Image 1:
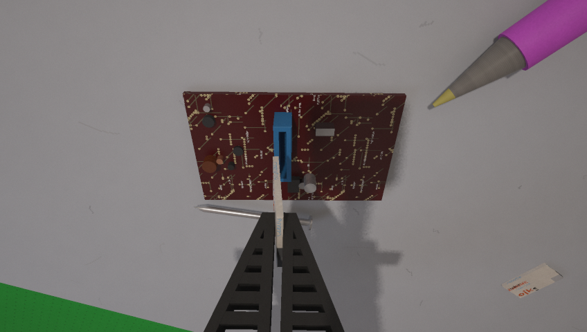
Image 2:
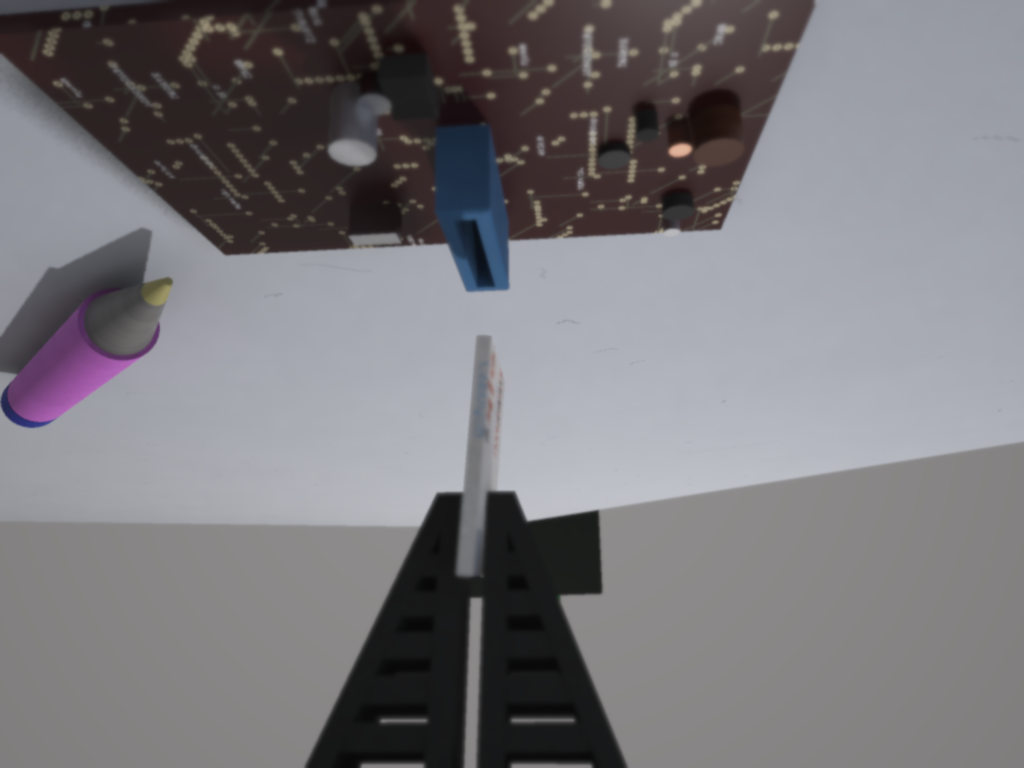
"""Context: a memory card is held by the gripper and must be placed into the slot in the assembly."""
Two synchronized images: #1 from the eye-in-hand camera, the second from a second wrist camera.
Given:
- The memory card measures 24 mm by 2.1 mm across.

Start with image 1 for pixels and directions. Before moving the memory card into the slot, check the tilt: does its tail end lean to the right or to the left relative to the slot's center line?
Right
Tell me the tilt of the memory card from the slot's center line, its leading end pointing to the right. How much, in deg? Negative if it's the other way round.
-5
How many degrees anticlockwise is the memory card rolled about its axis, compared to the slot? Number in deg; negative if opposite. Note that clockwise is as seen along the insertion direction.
-1
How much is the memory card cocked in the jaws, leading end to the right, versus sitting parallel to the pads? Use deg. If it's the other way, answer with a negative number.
-5
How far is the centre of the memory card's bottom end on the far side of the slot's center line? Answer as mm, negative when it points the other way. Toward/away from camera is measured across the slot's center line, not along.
0
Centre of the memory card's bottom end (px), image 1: (275, 180)
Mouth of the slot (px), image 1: (282, 156)
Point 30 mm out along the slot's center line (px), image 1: (280, 202)
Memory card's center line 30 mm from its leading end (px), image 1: (279, 239)
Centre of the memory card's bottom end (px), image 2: (492, 360)
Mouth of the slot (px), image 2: (476, 257)
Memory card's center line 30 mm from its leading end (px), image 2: (476, 561)
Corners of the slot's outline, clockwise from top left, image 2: (453, 220), (476, 219), (495, 286), (476, 287)
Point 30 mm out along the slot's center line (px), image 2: (476, 443)
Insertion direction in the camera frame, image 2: [-0.01, -0.97, 0.25]
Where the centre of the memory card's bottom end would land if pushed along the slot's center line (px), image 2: (491, 256)
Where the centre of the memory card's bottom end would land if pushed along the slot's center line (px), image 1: (277, 156)
